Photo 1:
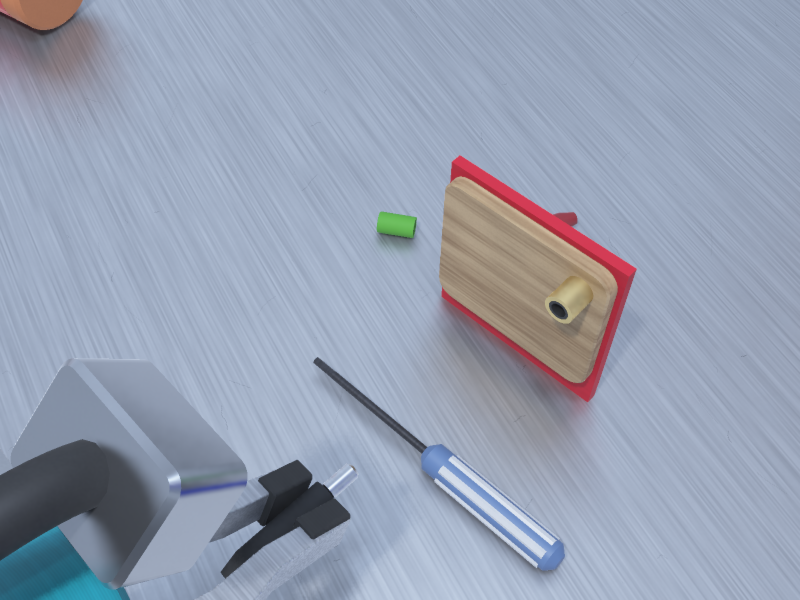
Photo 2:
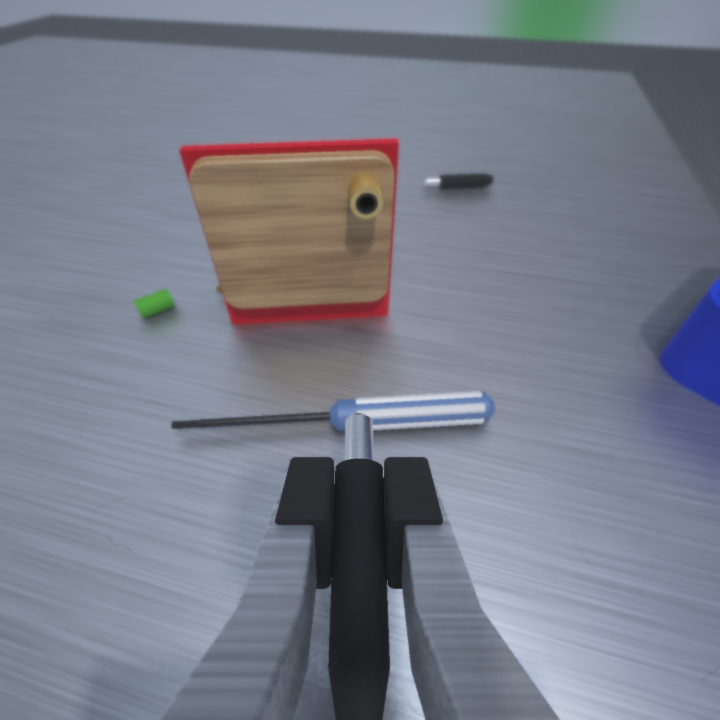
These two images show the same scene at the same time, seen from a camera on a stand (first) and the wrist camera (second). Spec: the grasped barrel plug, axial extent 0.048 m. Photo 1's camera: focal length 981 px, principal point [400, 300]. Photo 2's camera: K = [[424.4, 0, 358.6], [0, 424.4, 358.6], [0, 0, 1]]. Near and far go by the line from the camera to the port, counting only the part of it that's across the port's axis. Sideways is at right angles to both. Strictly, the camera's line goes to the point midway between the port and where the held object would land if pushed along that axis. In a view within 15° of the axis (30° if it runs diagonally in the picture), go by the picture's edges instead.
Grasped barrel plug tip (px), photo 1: [354, 468]
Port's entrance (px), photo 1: [558, 310]
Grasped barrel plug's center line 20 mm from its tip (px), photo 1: [303, 513]
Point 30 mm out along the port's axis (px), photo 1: [502, 365]
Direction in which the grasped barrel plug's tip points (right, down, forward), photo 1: [0.73, -0.59, 0.34]
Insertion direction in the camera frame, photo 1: [0.67, -0.59, 0.44]
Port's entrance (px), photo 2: [366, 203]
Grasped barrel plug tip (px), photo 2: [359, 417]
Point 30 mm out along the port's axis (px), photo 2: [375, 252]
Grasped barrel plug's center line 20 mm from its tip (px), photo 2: [359, 517]
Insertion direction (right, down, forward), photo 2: [-0.08, -0.73, 0.68]
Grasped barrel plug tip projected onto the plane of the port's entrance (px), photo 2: [338, 205]
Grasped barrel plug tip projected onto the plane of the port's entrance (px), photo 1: [535, 294]
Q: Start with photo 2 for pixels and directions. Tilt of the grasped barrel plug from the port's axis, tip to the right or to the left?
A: Right
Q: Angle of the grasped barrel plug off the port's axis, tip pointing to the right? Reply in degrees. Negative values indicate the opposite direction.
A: 5
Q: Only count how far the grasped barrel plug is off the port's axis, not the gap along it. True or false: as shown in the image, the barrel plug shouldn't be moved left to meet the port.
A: True
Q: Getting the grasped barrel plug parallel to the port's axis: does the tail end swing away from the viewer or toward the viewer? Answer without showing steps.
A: Toward
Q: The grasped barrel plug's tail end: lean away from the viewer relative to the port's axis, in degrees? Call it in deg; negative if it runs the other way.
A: 4
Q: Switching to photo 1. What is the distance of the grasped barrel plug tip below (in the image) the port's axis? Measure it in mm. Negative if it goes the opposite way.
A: -9.2
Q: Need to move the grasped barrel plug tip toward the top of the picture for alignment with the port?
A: No
